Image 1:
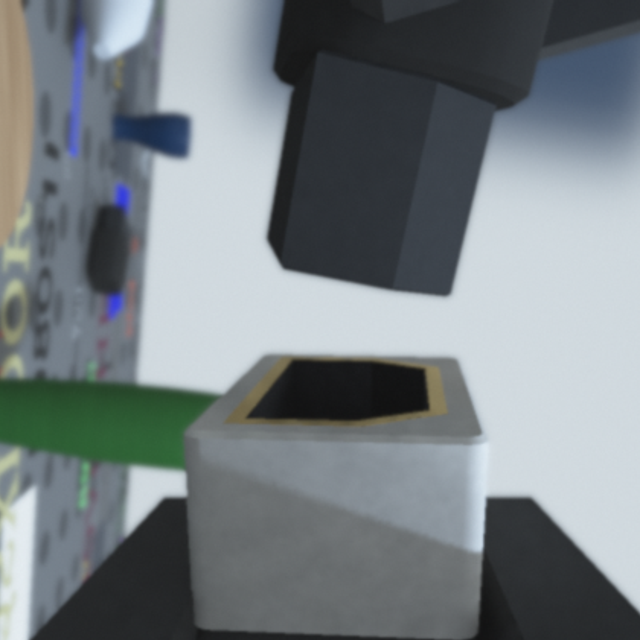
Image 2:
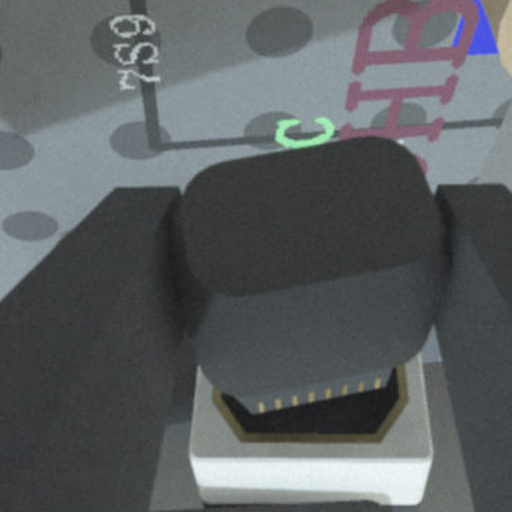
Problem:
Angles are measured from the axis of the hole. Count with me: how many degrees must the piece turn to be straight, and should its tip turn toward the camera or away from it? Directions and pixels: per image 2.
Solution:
11 degrees, toward the camera.
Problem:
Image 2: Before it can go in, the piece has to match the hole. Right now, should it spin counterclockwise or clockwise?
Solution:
clockwise
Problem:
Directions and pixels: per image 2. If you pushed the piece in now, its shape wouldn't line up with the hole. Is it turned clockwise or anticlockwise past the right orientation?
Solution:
It's turned anticlockwise past it.
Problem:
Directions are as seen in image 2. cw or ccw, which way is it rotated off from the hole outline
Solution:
ccw
